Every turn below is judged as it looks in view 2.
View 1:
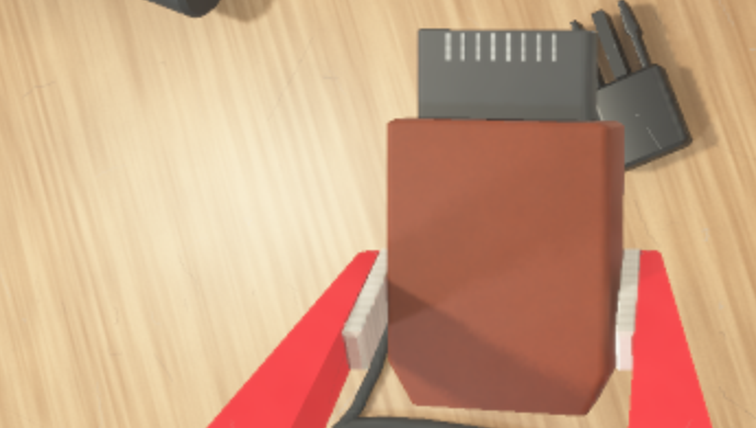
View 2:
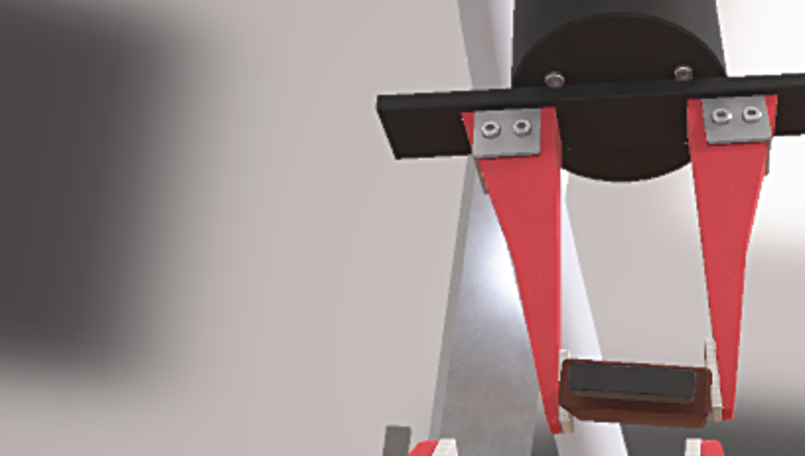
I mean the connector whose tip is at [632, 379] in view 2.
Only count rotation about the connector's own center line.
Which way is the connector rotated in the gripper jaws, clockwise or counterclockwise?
Clockwise
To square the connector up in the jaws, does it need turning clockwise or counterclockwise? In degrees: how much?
8.6 deg counterclockwise
